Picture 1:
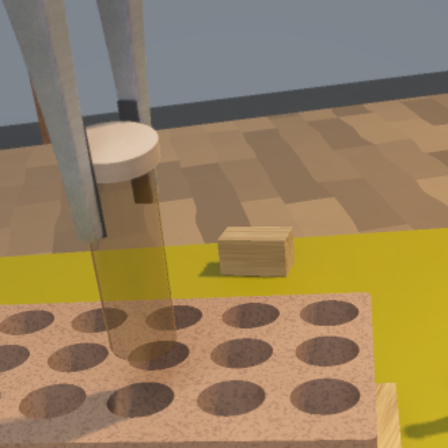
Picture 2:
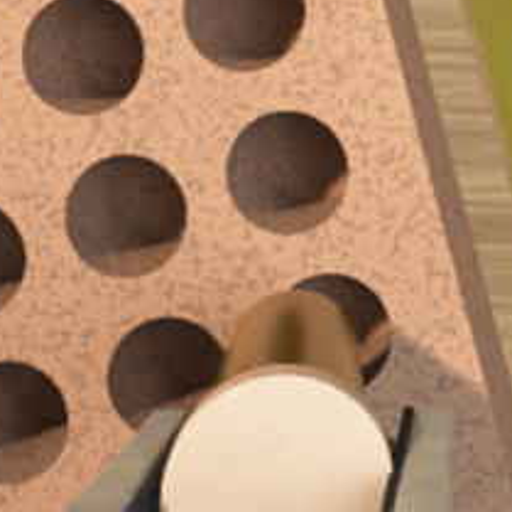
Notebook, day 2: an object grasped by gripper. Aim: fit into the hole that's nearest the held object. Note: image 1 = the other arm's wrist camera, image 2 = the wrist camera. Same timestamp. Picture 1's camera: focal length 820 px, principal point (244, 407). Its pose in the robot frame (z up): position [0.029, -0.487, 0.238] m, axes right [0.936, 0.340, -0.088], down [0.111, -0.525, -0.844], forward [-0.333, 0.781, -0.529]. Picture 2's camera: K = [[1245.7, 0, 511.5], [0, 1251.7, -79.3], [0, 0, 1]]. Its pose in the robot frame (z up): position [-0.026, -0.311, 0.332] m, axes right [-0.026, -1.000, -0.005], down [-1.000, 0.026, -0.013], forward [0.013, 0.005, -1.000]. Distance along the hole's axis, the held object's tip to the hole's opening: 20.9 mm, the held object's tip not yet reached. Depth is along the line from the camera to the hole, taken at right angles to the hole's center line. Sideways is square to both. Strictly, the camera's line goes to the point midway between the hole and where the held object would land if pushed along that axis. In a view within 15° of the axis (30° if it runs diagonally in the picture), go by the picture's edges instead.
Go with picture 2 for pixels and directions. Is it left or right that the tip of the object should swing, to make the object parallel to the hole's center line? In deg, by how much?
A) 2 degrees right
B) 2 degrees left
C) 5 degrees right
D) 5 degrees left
C
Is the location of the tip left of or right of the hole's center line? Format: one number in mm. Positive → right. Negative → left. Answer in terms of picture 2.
-4.4
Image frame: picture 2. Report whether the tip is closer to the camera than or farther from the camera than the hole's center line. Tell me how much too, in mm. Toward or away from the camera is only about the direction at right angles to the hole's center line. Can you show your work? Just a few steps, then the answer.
Picture 2: tip at (293, 355), hole at (330, 335)
Picture 1: tip at (143, 342), hole at (140, 399)
Let g be the gap along the axis, d the offset away from picture 2's camera, and s the offset to the right in picture 2
s ≈ -4.4 mm
In picture 2 it looks 5.6 mm out along the axis: 0.33 g + 0.94 d + 0.02 s = 5.6
In picture 1 it looks 18.6 mm out along the axis: 0.86 g + 0.44 d - 0.26 s = 18.6
Solving: g = 21.0 mm, d = -1.3 mm
Final answer: closer, 1.3 mm
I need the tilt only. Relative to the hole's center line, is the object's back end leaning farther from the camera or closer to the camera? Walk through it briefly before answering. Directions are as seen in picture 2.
If it were straight, the object would be seen about 21° from end-on
It's seen about 13° from end-on
Its back end leans 21 - 13 = 8° closer to the camera, so its tip points farther from the camera
Final answer: closer
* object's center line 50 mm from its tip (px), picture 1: (121, 209)
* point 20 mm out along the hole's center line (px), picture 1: (131, 348)
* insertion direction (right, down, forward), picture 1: [0.09, 0.84, 0.53]
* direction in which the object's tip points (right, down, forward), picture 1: [0.05, 0.74, 0.67]
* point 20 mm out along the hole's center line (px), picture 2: (313, 371)
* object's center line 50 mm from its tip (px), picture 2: (284, 440)
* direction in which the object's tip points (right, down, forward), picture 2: [-0.15, 0.11, 0.98]
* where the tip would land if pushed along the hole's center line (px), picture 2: (312, 318)
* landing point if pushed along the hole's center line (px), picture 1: (152, 395)
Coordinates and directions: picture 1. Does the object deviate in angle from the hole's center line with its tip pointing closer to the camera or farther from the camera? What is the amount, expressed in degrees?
farther, 10 degrees
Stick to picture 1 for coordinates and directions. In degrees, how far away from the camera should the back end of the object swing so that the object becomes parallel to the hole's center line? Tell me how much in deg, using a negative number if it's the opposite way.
10
